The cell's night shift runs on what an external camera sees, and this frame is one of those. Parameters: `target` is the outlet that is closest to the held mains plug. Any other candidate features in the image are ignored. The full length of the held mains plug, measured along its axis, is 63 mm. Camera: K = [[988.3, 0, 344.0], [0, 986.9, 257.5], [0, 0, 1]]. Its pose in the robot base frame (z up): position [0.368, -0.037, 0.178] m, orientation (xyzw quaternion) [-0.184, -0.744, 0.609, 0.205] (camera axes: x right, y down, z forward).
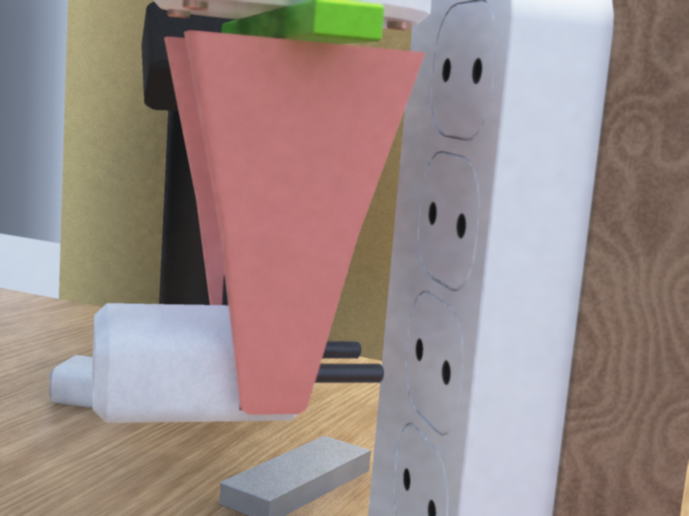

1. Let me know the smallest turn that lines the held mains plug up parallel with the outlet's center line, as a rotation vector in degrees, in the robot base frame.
[0, 0, 0]
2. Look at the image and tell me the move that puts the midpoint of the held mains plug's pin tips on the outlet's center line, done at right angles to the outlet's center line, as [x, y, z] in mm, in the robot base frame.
[0.0, 0.0, 0.2]
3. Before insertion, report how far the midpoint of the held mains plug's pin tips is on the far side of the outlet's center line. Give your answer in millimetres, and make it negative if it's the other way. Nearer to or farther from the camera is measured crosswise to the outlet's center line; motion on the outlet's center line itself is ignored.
0.1
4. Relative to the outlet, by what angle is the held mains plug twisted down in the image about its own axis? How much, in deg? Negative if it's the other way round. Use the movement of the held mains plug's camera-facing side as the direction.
0
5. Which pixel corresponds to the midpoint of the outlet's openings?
(432, 360)
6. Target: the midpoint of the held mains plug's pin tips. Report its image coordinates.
(370, 361)
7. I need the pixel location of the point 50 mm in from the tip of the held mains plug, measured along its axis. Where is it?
(153, 360)
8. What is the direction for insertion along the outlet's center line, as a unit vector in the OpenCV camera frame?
[0.96, 0.03, 0.26]
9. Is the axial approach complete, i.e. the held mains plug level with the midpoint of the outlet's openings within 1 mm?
No
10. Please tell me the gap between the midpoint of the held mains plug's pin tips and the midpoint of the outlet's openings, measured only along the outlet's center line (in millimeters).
15.4 mm
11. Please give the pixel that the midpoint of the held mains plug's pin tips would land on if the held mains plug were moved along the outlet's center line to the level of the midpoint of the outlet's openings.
(432, 361)
